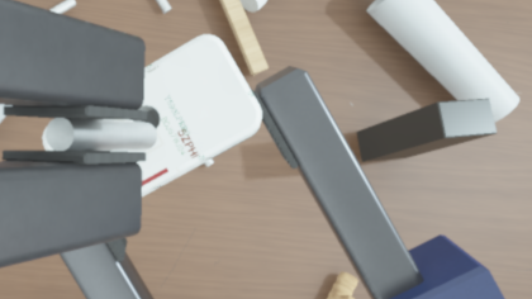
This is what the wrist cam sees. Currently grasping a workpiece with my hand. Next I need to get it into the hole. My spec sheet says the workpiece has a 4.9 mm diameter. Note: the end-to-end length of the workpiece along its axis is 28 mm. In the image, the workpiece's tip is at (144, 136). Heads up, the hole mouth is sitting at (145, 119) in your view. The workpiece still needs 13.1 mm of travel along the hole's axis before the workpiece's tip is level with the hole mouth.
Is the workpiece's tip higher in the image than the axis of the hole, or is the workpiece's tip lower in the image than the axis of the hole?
lower
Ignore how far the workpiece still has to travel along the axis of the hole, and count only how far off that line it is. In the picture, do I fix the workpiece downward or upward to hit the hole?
Fix it upward in the picture.
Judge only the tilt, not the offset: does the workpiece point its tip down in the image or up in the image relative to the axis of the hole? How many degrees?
up, 1.1°
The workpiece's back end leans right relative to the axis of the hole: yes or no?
no
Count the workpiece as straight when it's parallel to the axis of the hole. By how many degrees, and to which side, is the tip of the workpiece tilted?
17.6° to the right
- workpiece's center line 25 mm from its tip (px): (70, 134)
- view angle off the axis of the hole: 8.8°
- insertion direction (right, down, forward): [0.21, 0.03, 0.98]
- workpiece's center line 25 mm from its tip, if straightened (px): (119, 130)
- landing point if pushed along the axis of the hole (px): (154, 138)
